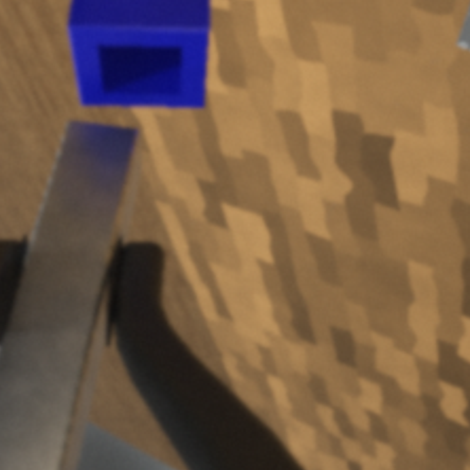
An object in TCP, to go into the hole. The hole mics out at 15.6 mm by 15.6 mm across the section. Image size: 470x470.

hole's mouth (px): (141,71)
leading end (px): (105,145)
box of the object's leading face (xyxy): [66, 119, 142, 170]
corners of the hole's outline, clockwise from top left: (97,44), (182,47), (180,95), (103,93)
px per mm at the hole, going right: 5.2
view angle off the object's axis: 56.5 degrees
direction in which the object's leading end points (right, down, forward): [0.13, -0.76, 0.63]
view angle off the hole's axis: 53.6 degrees
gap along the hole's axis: 7 mm
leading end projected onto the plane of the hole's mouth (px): (107,118)
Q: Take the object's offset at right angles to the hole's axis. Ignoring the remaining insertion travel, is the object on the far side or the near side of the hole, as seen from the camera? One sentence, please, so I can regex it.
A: It is on the far side.
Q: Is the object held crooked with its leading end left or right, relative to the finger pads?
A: right
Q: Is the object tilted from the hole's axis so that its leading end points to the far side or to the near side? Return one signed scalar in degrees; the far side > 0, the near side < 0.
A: 3.4
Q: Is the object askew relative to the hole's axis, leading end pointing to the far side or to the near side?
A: far side
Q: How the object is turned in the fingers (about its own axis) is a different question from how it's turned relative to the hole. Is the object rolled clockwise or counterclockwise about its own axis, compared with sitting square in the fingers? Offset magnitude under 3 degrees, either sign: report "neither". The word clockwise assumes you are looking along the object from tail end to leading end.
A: neither
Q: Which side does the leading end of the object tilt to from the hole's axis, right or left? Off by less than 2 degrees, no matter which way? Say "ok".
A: right
